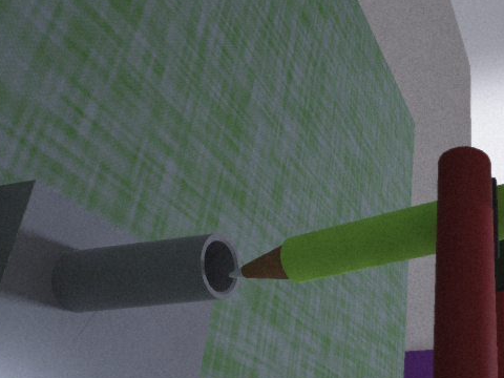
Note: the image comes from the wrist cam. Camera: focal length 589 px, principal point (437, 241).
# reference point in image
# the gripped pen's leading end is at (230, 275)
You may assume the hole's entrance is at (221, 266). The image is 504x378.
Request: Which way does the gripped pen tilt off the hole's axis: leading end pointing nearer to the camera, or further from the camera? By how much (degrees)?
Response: 9° further
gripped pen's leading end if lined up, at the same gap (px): (232, 264)
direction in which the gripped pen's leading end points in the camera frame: [-0.90, 0.20, 0.38]
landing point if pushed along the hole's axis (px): (219, 276)
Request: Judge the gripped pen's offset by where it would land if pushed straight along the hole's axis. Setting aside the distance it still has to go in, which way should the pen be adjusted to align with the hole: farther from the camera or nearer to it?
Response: Farther
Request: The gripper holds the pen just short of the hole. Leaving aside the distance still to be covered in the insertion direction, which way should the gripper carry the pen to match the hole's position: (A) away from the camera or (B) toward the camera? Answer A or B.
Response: A
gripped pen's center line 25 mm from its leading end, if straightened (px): (323, 265)
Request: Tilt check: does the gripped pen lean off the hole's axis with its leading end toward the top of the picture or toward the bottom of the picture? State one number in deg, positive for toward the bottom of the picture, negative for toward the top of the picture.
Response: 6
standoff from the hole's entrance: 2.9 mm
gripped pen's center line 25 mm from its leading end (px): (313, 255)
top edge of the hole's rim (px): (219, 240)
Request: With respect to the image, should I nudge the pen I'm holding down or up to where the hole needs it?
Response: up
